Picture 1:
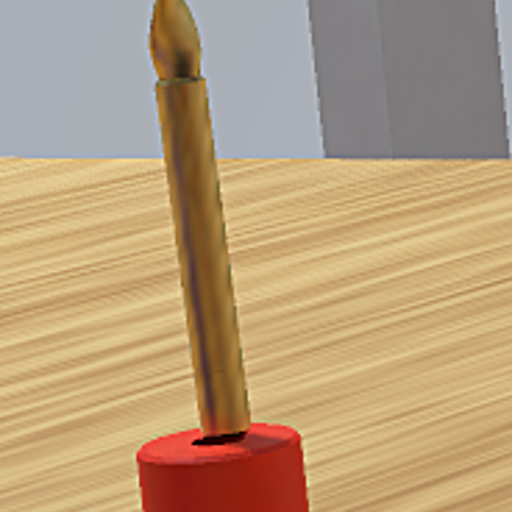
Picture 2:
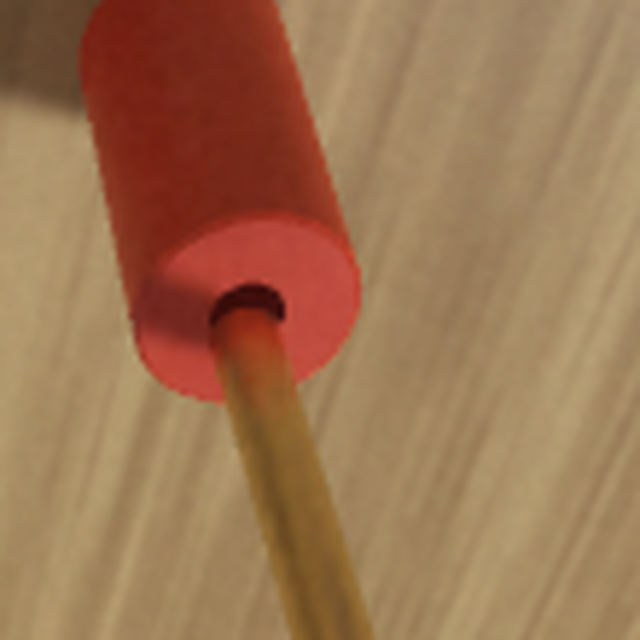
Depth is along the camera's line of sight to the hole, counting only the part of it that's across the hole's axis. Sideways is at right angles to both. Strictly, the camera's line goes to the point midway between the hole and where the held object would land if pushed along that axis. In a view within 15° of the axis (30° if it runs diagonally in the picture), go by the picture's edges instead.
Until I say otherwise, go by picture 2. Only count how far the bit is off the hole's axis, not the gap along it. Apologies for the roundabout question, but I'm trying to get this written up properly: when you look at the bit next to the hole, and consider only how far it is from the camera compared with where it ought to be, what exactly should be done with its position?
Move it closer to the camera
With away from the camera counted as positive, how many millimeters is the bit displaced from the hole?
0.9 mm
